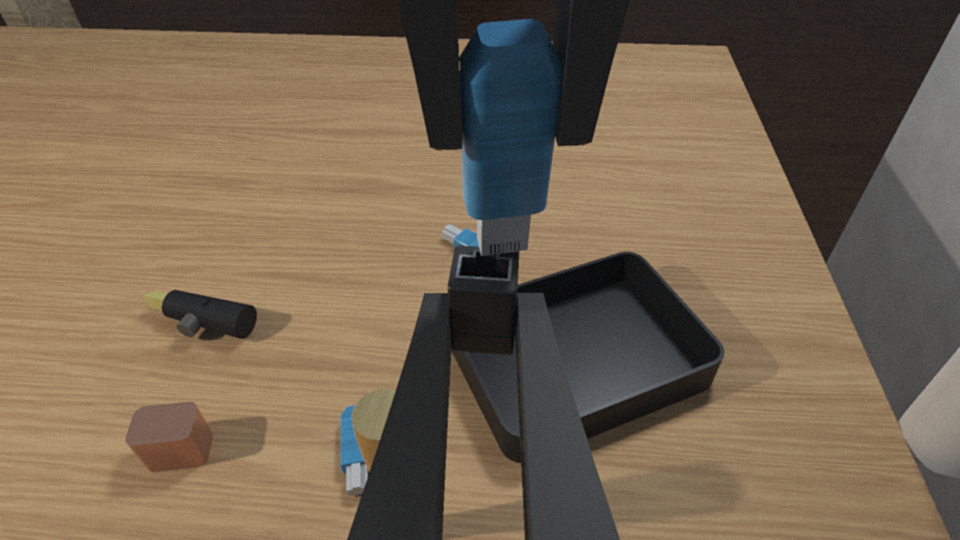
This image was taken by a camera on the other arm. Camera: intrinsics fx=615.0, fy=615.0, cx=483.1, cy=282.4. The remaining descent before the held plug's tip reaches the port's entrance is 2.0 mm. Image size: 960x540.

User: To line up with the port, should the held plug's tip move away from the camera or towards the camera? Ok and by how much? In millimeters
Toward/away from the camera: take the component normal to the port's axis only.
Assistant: 6 mm towards

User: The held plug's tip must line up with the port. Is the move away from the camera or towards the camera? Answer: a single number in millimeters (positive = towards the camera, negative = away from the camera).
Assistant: 6

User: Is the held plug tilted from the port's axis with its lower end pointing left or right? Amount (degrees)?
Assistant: 1 degree left

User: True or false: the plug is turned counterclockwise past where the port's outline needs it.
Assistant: True

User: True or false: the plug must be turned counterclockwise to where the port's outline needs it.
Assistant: False

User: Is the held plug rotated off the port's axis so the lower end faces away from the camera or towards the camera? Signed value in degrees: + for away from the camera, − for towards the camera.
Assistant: 6

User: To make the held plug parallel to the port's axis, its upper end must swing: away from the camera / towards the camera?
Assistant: Away
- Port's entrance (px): (484, 267)
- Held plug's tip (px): (501, 243)
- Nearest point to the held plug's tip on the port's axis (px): (484, 261)
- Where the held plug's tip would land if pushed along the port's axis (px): (501, 250)
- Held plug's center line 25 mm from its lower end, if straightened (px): (503, 159)
